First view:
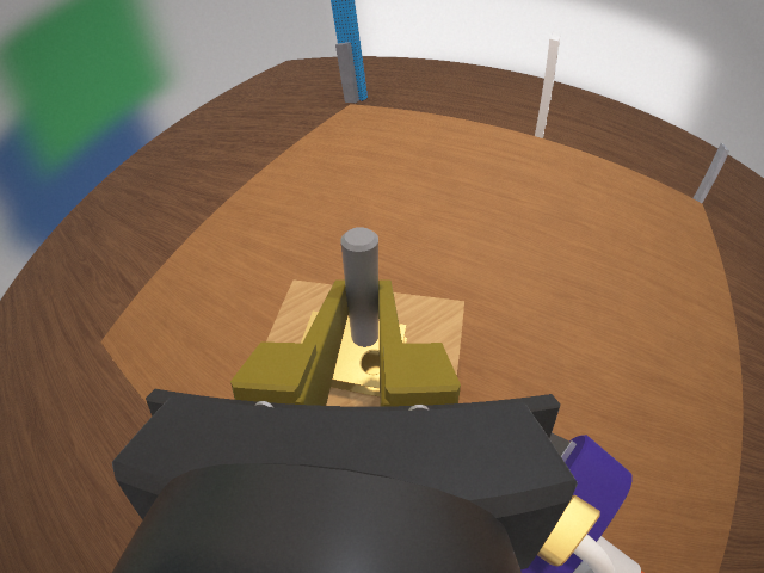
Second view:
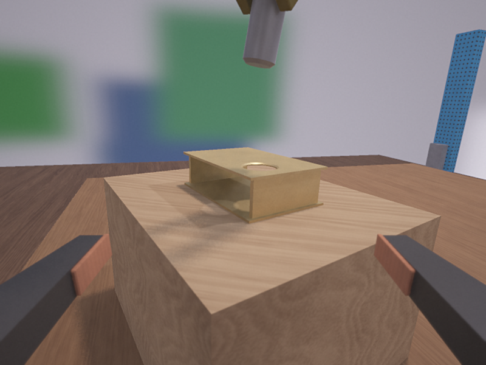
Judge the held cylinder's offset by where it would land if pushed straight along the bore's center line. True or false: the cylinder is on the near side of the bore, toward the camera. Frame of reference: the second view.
True
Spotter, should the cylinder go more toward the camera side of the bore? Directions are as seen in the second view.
No
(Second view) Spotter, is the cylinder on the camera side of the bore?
Yes
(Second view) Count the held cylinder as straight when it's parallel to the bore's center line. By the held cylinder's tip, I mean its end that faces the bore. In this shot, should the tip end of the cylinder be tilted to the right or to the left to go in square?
It should be tilted to the right.
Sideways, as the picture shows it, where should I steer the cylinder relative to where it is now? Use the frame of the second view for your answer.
Further right
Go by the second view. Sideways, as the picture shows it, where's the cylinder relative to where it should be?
Too far left
